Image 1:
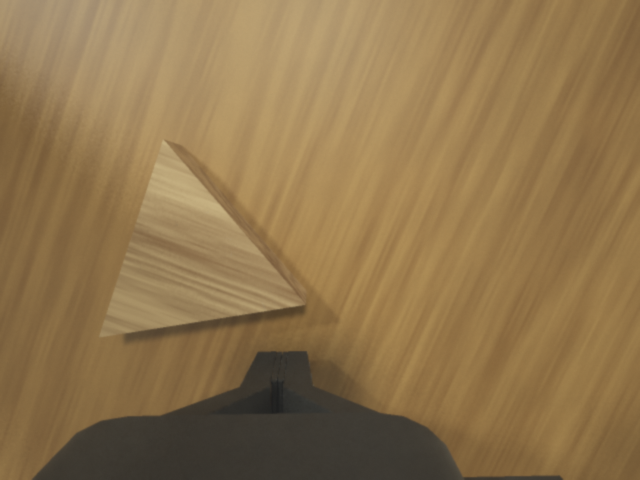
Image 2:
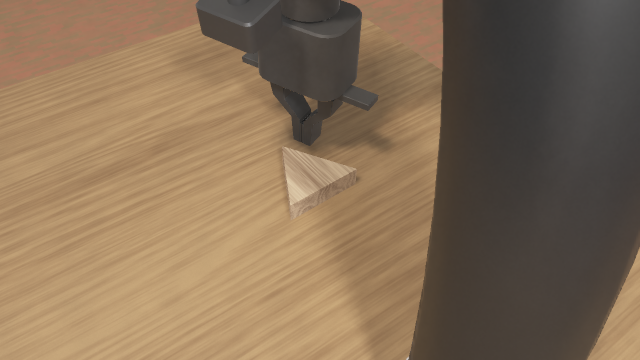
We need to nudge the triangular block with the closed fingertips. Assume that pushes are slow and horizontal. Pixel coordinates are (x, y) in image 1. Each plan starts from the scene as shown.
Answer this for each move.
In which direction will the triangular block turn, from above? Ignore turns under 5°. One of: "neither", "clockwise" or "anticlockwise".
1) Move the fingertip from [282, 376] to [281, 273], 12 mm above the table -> anticlockwise
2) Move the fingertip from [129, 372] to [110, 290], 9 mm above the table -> clockwise
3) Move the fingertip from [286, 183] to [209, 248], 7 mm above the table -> neither
